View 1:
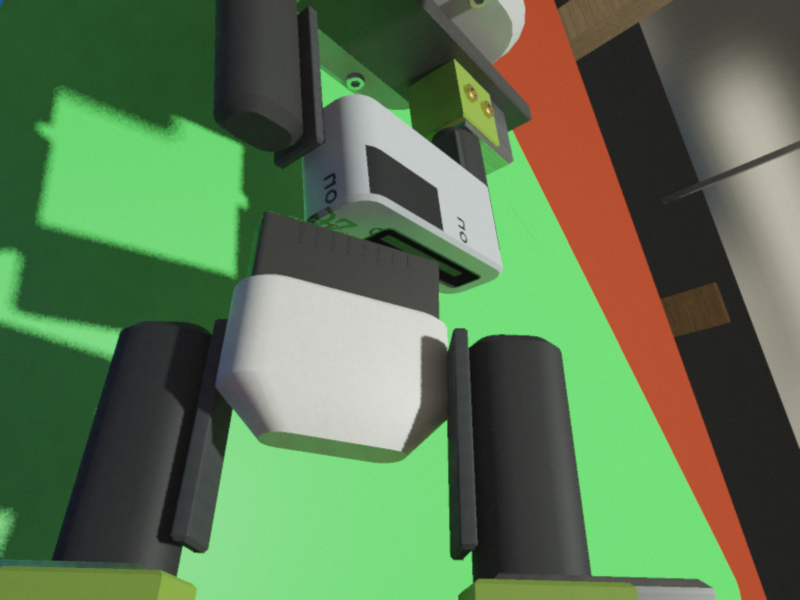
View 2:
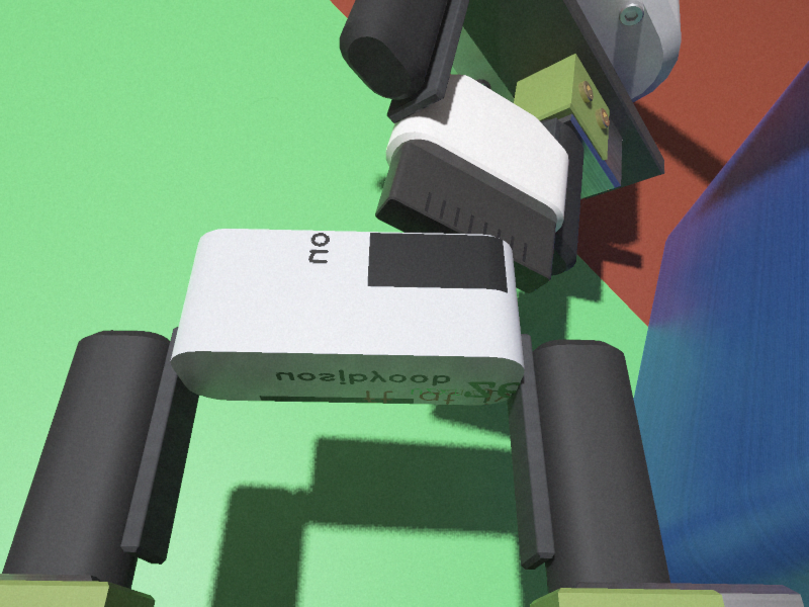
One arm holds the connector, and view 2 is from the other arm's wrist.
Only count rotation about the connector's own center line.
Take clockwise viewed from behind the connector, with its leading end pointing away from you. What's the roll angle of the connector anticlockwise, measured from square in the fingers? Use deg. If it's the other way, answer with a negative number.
-23

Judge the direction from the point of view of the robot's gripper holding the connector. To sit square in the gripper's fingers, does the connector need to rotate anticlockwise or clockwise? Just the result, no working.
anticlockwise

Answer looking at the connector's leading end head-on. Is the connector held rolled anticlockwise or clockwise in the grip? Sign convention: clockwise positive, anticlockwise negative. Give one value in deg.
-23
